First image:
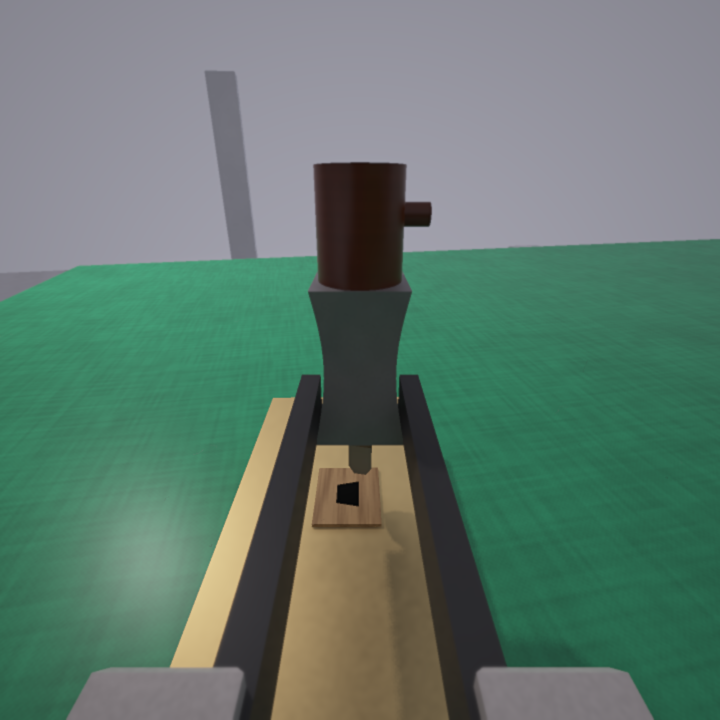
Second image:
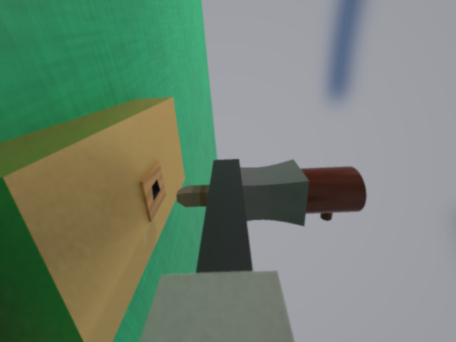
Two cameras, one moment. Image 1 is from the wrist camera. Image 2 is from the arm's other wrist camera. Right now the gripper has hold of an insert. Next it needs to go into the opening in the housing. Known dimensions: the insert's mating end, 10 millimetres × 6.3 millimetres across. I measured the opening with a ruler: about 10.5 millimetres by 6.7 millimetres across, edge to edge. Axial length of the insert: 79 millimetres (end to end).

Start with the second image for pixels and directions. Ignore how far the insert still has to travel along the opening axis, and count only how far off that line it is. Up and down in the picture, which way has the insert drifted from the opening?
Down
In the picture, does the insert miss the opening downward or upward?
It misses downward in the picture.
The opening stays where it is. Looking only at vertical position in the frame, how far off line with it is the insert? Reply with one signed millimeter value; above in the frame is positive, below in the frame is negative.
-3.4 mm
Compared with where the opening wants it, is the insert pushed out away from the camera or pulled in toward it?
Pushed out
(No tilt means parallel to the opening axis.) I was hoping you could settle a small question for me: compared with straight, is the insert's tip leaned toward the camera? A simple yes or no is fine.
Yes
